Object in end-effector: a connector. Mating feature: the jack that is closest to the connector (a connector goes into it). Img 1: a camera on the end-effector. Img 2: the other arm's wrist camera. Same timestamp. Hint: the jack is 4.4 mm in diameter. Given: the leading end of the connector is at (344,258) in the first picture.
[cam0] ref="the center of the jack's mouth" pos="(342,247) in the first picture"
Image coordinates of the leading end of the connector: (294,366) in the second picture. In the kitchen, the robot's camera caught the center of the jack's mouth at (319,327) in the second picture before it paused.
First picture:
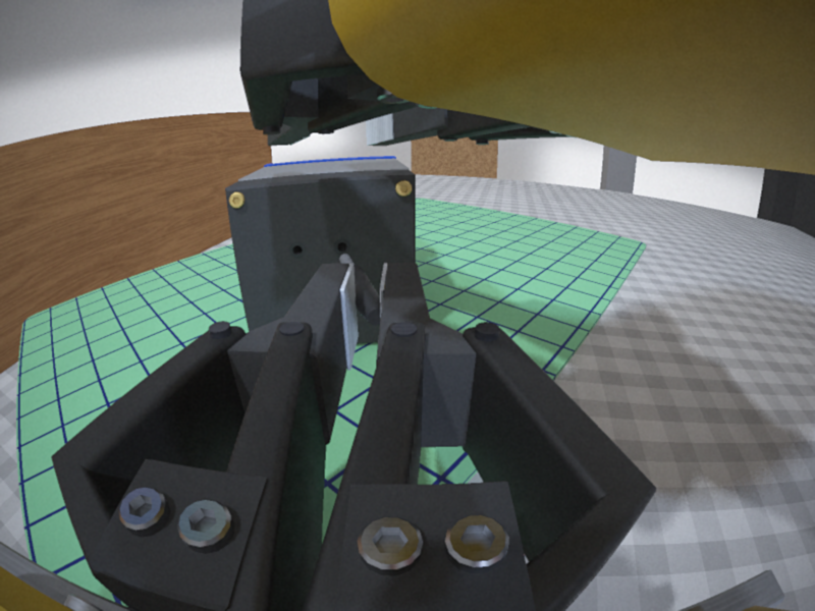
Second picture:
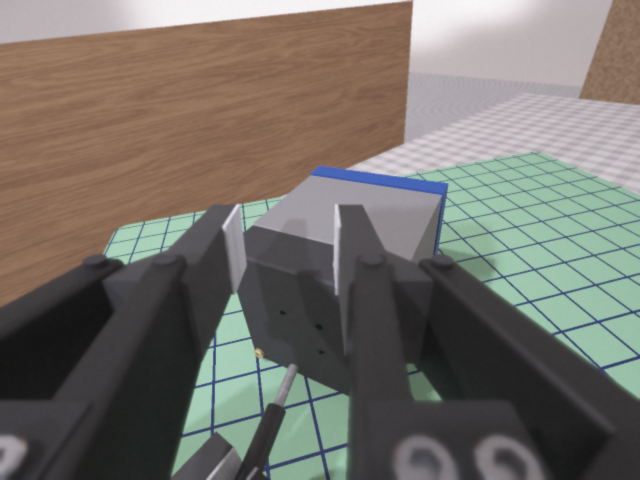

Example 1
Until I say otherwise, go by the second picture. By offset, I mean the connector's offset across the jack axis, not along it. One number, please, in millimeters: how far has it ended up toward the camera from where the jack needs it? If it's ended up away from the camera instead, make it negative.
+3.0 mm
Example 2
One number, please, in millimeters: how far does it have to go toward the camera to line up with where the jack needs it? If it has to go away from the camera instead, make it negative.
-3.0 mm
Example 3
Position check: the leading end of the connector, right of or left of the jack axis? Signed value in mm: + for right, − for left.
0.2
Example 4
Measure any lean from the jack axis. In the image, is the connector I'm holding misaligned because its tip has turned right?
No
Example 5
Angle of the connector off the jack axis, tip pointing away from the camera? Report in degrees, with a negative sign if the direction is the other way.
4
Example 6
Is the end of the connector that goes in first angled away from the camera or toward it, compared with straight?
away
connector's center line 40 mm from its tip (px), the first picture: (368,302)
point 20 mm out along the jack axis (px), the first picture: (341,262)
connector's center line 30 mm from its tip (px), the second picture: (262,442)
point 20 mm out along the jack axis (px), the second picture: (296,361)
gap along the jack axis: 23.6 mm
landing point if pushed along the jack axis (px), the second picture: (321,324)
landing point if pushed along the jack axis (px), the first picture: (345,241)
